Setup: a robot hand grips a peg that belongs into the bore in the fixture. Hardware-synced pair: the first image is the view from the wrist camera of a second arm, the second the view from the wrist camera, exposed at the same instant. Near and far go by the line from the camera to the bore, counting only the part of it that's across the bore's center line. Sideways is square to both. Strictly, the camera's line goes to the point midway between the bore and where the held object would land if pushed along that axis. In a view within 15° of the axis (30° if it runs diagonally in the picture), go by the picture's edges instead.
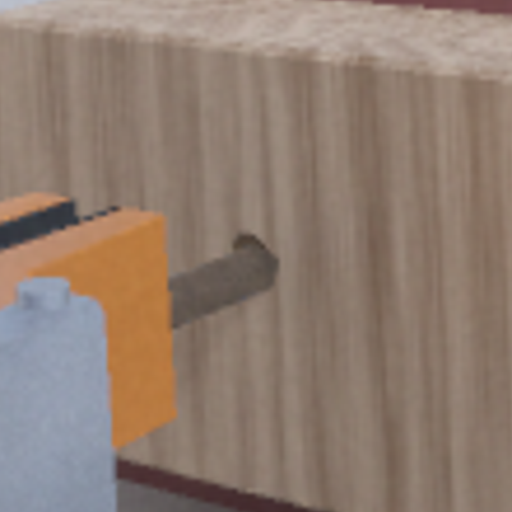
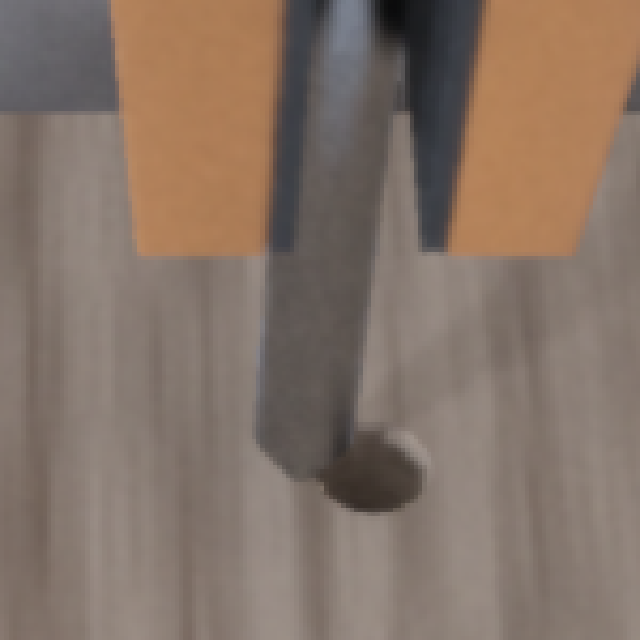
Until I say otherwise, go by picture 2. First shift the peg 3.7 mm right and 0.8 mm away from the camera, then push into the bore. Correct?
Yes. It's already straight, so go ahead.

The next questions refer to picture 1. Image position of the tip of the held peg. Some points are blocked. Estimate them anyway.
[274, 262]

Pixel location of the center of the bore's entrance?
[249, 260]

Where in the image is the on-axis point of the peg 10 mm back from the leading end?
[214, 286]

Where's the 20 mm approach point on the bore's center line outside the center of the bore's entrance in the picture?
[124, 308]

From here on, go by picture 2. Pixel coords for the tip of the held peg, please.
[299, 470]

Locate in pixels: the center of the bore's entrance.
[372, 467]

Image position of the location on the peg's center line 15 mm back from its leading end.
[321, 248]

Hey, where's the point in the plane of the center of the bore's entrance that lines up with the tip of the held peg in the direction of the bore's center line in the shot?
[299, 472]

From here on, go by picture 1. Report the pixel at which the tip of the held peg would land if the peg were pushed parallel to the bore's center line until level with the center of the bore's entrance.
[275, 261]

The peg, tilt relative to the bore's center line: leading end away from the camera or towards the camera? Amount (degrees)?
0 deg
